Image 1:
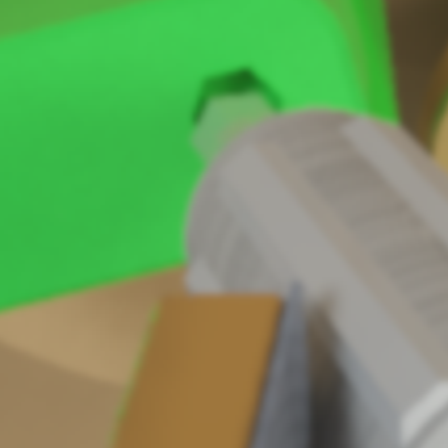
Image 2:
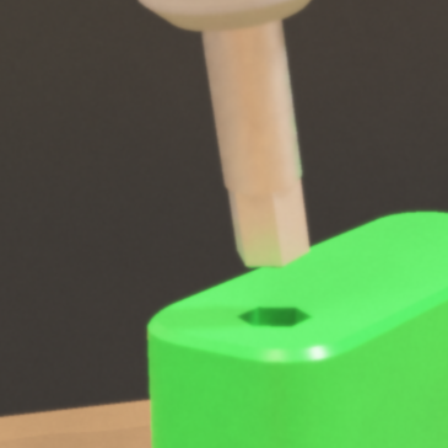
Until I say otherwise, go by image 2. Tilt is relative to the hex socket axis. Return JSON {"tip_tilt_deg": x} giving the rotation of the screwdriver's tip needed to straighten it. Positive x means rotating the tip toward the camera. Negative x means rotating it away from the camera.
{"tip_tilt_deg": 11}
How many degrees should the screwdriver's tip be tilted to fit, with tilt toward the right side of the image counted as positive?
-7°
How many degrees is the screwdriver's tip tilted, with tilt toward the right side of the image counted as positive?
7°
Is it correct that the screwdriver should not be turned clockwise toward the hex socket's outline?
Yes
